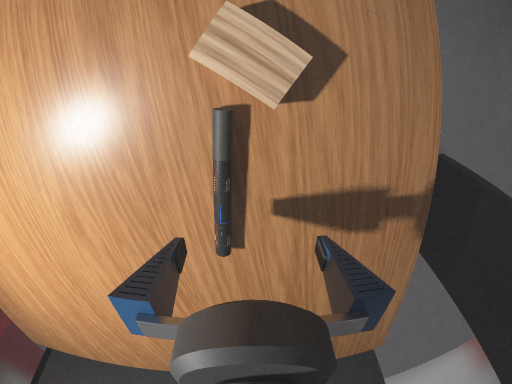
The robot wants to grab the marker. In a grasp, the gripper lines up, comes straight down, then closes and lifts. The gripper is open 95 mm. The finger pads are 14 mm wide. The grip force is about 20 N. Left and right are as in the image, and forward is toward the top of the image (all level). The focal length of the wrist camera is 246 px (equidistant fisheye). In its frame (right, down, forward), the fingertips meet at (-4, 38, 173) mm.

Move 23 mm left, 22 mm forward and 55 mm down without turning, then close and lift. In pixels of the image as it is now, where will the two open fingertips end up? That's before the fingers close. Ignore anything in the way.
(170, 185) and (278, 183)

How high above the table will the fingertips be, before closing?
7 mm

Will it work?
Yes.
